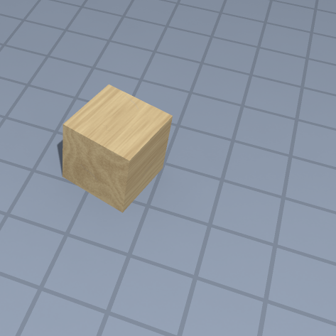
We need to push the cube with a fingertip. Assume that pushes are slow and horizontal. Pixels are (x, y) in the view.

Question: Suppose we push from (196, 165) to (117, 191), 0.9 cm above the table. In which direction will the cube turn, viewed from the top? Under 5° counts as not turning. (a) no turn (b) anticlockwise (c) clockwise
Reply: c
